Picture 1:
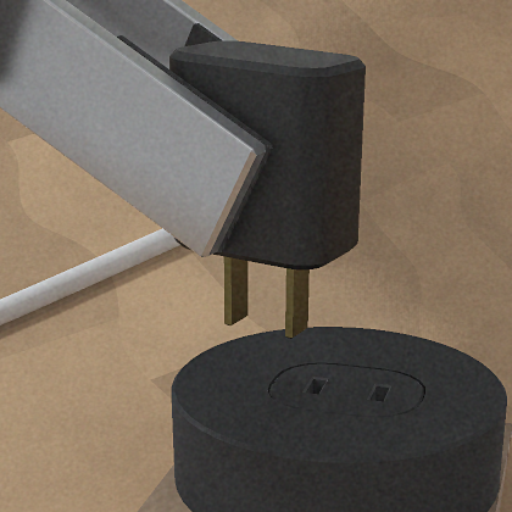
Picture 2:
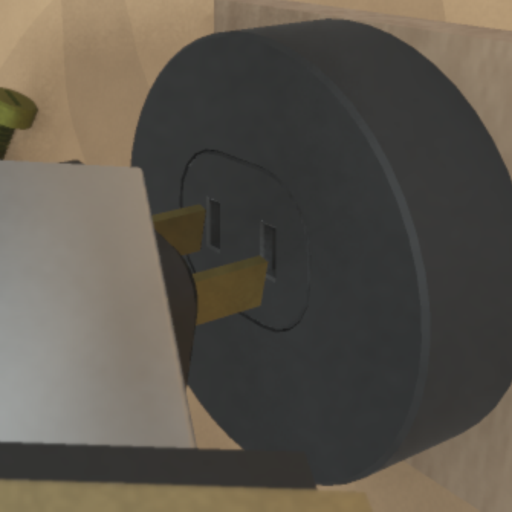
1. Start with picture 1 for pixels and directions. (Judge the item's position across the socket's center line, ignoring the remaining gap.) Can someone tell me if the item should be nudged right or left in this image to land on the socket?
It should be nudged right.
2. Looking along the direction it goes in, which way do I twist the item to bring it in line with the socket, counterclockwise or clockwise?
Twist it 13° counterclockwise.
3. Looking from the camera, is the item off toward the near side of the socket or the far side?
Near side
